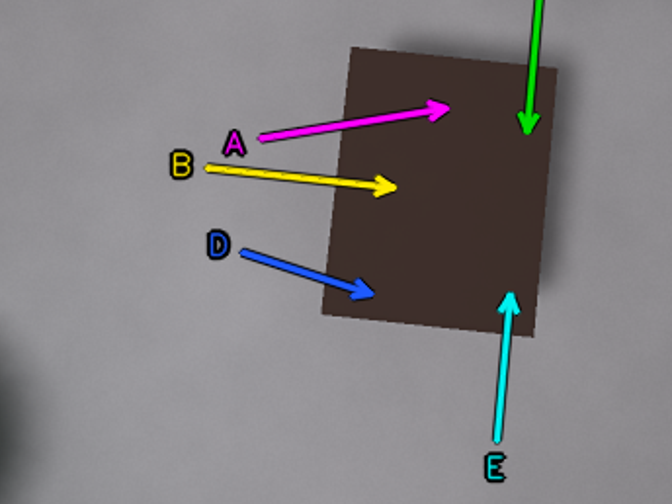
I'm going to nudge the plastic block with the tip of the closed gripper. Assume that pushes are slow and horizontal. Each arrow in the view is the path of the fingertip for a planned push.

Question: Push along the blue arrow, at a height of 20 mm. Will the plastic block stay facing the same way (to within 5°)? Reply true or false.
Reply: false
